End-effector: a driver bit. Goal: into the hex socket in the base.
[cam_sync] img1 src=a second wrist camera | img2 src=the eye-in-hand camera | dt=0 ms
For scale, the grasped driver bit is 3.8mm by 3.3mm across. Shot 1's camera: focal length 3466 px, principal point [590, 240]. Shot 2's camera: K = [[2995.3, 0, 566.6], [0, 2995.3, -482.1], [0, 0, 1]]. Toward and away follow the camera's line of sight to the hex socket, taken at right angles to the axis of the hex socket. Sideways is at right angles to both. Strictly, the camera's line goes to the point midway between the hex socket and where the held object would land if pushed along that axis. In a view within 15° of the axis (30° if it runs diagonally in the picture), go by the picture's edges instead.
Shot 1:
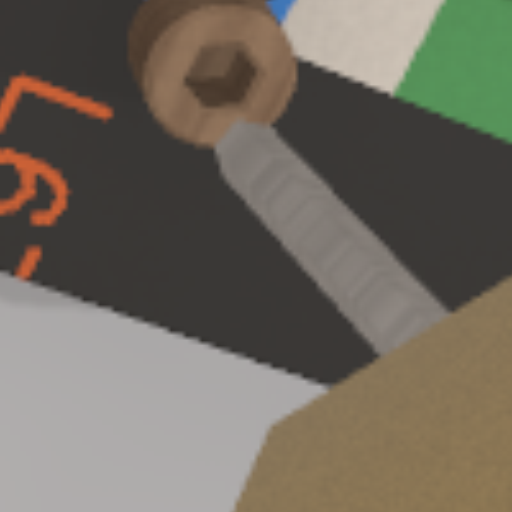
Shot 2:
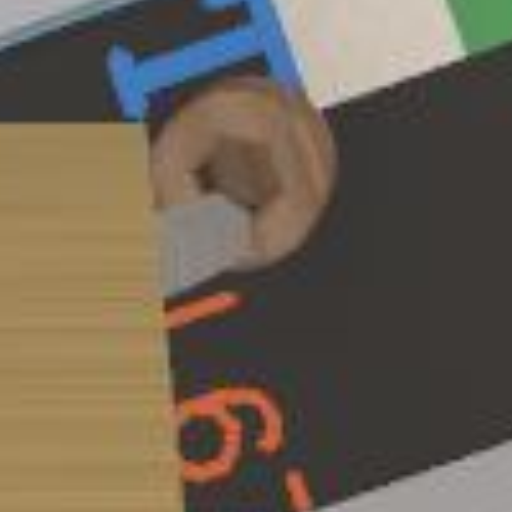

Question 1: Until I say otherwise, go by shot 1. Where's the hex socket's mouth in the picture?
[222, 79]

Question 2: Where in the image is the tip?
[245, 149]

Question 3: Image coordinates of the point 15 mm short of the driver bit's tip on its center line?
[323, 235]

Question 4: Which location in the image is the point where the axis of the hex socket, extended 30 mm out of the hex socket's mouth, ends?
[347, 314]

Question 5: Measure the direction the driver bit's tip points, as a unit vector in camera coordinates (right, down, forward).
[-0.36, -0.32, 0.88]

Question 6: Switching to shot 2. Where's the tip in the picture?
[216, 233]

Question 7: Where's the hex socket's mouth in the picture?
[234, 182]

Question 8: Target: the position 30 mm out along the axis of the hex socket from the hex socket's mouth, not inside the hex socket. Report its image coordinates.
[123, 326]

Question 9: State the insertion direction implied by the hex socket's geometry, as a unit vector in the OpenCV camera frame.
[0.04, 0.03, 1.00]

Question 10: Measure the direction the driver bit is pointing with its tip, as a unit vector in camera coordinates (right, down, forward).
[0.08, 0.15, 0.98]

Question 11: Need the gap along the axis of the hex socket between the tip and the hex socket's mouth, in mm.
8.0

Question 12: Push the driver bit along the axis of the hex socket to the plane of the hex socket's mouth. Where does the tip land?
[240, 199]

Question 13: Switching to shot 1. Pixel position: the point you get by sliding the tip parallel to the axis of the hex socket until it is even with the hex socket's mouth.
[215, 92]

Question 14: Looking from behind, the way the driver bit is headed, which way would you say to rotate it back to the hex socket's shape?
Counterclockwise.

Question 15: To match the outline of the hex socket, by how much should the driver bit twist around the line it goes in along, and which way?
Anticlockwise, 19°.

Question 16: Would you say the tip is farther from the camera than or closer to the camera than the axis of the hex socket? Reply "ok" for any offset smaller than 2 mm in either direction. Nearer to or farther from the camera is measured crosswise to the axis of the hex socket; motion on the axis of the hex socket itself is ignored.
ok

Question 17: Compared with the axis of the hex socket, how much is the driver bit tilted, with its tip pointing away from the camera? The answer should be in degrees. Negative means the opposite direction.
5

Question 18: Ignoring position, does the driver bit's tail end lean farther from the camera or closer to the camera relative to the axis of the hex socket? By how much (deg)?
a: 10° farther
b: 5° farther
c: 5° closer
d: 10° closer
c

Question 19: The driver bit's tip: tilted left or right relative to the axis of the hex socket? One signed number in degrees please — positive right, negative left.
-6
